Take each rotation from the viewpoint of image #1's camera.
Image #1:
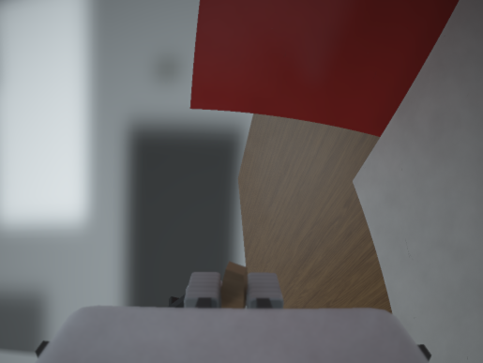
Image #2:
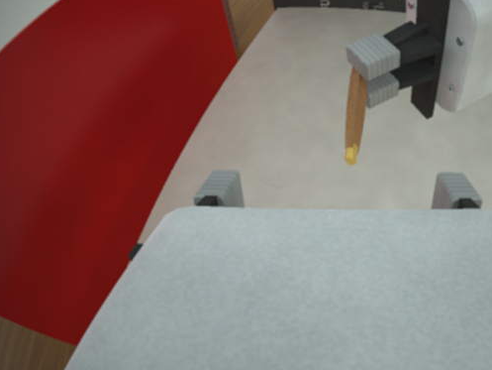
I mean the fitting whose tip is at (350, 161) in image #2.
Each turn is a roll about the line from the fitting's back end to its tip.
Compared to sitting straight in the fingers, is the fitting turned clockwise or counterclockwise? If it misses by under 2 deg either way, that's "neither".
Clockwise
